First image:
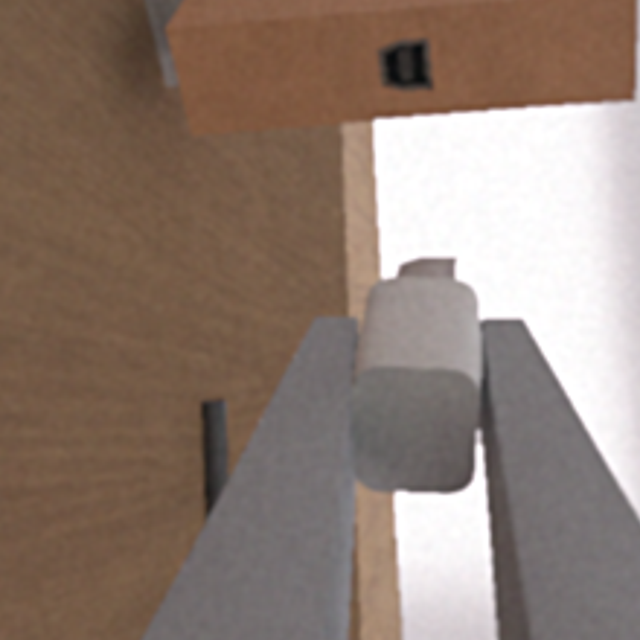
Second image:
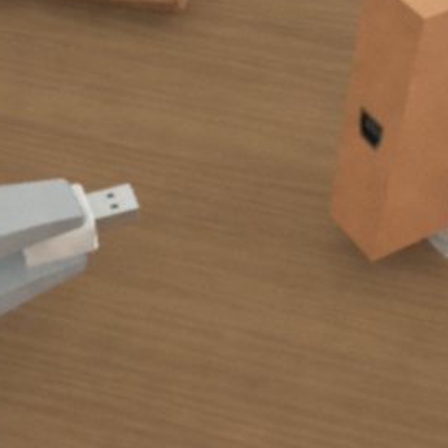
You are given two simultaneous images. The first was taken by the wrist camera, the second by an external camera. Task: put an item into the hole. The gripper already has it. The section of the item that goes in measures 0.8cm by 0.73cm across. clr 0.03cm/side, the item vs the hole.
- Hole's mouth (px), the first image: (405, 65)
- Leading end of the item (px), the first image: (427, 284)
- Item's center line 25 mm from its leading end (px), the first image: (417, 402)
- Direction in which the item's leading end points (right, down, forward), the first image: [0.06, -0.36, 0.93]
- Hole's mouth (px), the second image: (370, 130)
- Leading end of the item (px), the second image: (134, 204)
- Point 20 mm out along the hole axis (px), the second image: (309, 154)
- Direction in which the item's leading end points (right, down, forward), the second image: [0.95, -0.26, 0.19]
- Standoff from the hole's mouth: 71 mm
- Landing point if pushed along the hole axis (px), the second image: (367, 113)
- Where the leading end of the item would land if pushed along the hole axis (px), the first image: (427, 53)
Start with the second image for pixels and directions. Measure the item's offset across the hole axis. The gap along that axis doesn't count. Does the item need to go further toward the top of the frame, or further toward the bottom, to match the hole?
Further toward the bottom
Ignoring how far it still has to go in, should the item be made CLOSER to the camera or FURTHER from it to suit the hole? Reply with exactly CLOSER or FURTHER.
FURTHER
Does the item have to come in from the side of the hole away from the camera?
No
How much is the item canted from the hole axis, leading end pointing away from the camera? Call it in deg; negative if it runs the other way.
-7
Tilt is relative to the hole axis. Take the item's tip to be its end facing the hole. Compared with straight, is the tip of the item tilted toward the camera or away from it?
The tip is tilted 7° toward the camera.
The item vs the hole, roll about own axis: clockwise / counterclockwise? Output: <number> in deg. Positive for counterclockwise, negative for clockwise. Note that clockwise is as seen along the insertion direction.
-6
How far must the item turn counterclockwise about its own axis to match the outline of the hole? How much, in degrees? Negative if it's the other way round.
6
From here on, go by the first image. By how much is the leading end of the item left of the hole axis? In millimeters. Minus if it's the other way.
-4
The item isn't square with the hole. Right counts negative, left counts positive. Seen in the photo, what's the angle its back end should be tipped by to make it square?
-2°
